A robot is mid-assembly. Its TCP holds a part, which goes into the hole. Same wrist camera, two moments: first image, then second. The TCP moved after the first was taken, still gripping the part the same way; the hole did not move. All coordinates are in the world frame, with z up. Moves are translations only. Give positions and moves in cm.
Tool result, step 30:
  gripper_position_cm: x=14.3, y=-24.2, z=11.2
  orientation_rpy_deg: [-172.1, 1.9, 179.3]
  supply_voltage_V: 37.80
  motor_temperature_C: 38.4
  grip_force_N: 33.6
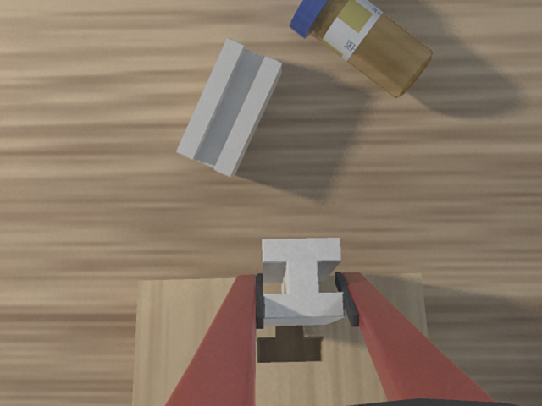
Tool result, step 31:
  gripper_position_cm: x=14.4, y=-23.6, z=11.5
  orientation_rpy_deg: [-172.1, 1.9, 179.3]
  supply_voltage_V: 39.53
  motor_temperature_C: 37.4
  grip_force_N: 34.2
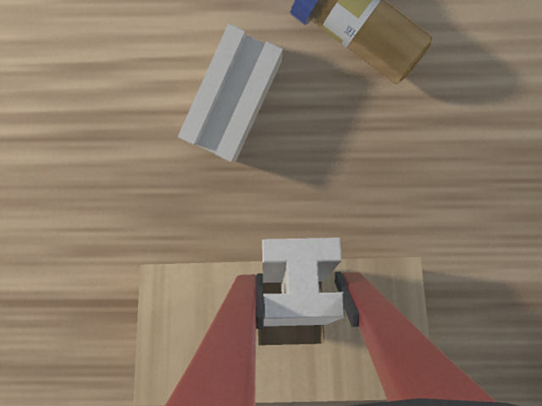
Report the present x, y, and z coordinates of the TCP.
x=14.4, y=-23.6, z=11.5

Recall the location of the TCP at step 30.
x=14.3, y=-24.2, z=11.2

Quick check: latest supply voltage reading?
39.53 V
